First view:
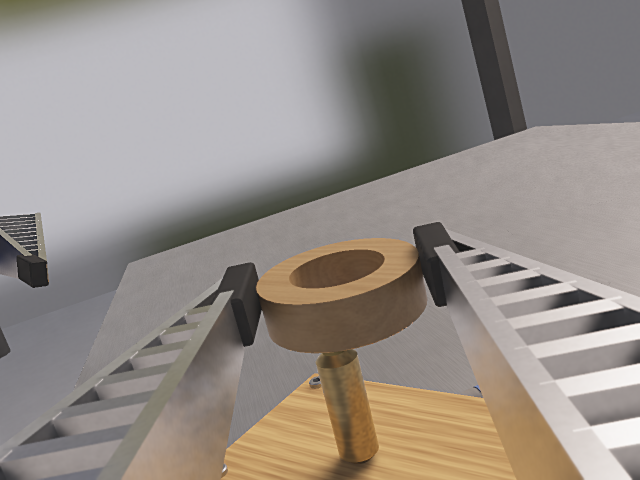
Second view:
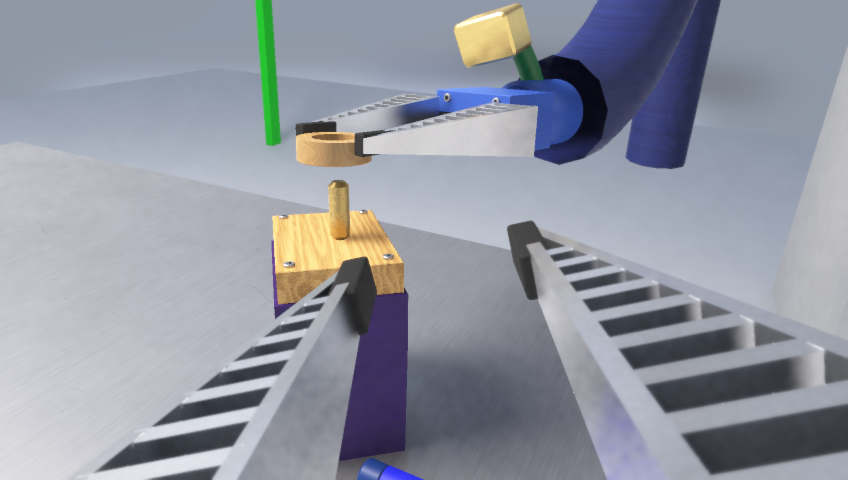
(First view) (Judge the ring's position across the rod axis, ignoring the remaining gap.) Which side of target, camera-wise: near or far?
Near.
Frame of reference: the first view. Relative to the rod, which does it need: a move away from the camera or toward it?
away
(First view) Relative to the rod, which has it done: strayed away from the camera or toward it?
toward
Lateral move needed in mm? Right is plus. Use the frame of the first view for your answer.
-4.4 mm
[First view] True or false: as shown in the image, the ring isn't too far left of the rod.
True
